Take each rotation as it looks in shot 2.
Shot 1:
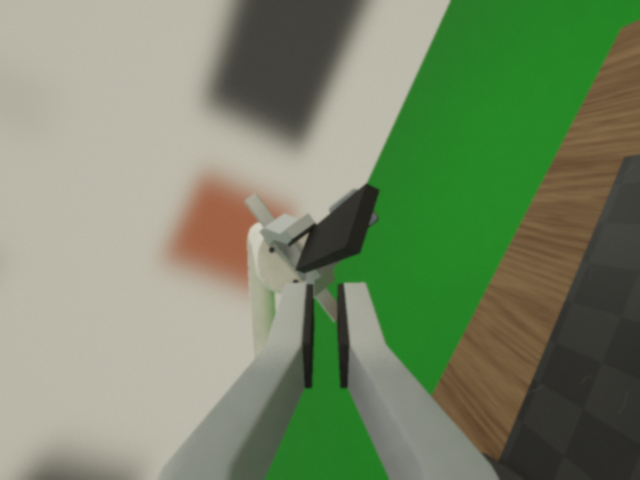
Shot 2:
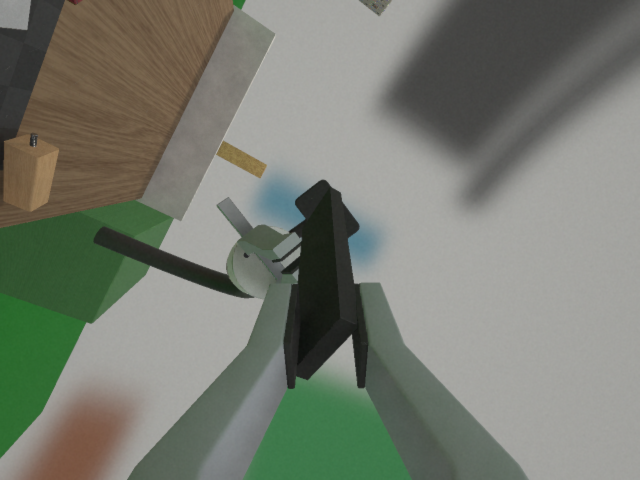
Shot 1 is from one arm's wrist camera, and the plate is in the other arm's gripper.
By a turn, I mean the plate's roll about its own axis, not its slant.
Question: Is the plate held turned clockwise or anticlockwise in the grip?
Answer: Clockwise

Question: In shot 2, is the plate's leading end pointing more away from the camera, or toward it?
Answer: Away
